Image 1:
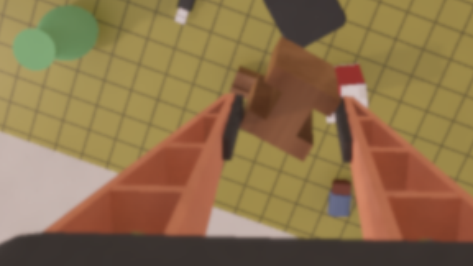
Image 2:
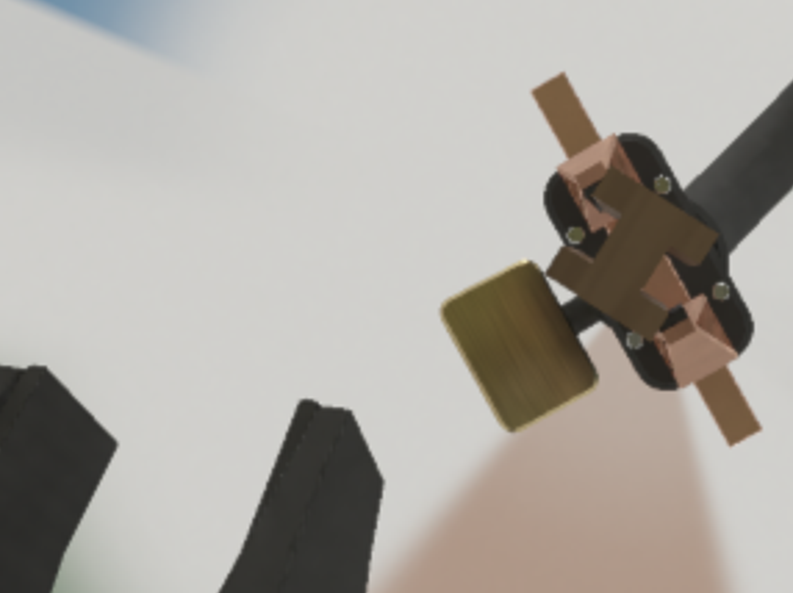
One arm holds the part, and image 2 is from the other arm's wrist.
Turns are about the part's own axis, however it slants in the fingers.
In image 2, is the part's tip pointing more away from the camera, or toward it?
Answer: toward

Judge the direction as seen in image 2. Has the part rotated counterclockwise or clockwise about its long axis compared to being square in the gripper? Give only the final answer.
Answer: counterclockwise

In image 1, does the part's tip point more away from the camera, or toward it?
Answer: away

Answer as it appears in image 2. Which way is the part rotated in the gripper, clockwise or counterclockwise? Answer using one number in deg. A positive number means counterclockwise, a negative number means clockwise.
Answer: 28
